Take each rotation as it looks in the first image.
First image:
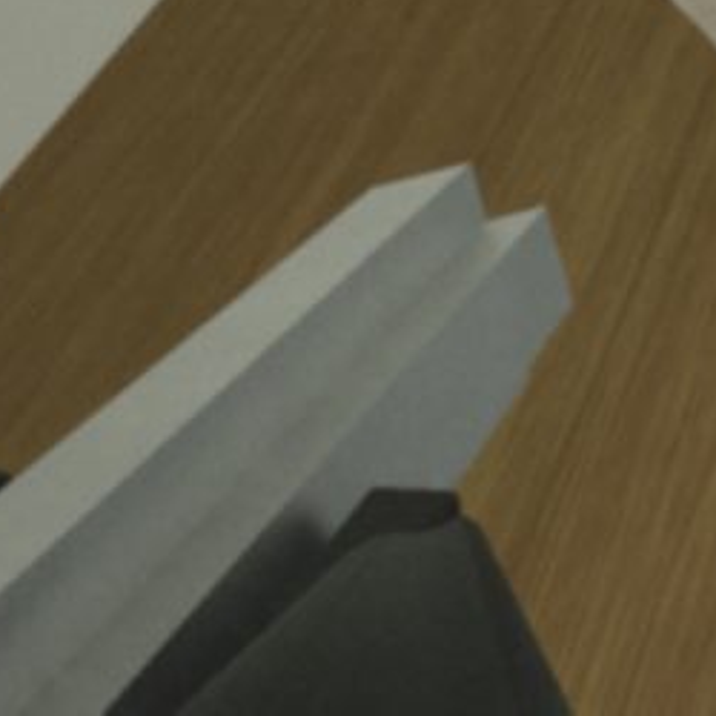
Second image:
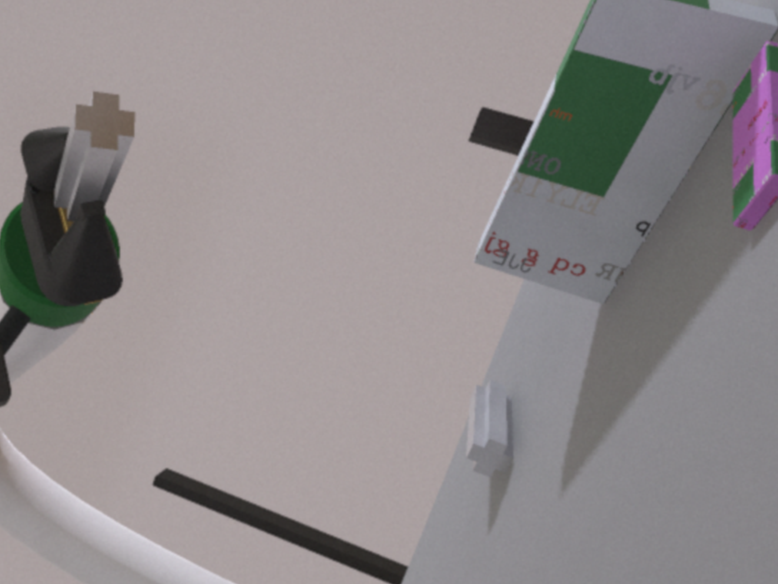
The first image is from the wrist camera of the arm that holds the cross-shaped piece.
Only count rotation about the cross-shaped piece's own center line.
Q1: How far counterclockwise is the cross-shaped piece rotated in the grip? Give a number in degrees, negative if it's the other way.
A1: 17
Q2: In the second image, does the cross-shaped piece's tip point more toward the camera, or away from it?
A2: toward
